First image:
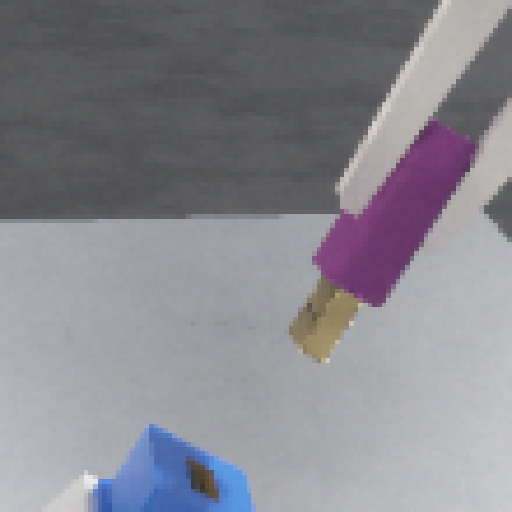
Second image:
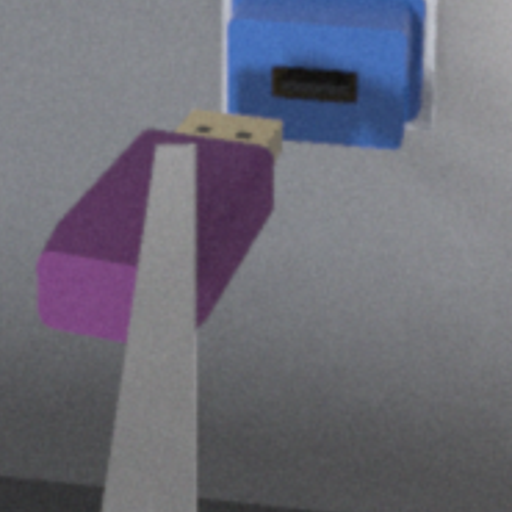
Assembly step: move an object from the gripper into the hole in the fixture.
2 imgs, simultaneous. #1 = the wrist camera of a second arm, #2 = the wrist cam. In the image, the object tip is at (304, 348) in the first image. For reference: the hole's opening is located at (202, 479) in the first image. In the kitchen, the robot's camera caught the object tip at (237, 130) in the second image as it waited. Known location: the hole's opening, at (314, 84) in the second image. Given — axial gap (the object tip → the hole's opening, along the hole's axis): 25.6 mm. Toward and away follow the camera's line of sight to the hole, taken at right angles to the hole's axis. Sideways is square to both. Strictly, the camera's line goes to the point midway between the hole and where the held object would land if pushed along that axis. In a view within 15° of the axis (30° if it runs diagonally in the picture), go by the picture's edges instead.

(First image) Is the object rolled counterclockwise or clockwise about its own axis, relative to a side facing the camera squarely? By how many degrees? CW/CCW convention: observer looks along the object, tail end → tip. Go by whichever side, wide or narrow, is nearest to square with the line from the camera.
Can't tell exactly from this view: probably between 1.0° counterclockwise and 29.0° counterclockwise. I'd look again from closer, or from another side.
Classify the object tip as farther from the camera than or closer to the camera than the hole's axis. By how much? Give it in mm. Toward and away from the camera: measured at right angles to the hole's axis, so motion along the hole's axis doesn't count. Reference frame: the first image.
farther, 8 mm
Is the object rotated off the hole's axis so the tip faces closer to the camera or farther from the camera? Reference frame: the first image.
closer
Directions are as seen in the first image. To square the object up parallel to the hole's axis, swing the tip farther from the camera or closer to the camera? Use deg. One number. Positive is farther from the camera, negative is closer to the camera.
7.0
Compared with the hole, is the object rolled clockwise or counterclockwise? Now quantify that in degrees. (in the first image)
0.0°
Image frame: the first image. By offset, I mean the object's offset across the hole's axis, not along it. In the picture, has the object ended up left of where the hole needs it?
No
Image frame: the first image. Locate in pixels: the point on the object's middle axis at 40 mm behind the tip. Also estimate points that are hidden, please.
(440, 133)
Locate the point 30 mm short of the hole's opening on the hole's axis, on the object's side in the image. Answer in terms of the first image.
(300, 327)
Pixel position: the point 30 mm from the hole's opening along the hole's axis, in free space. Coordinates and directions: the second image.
(282, 182)
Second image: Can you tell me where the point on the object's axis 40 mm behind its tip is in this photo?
(113, 293)
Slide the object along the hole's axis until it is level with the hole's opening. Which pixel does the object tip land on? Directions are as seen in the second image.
(270, 53)
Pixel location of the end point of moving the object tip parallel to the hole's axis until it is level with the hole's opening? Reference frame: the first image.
(222, 475)
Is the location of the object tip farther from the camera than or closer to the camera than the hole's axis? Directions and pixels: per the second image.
closer
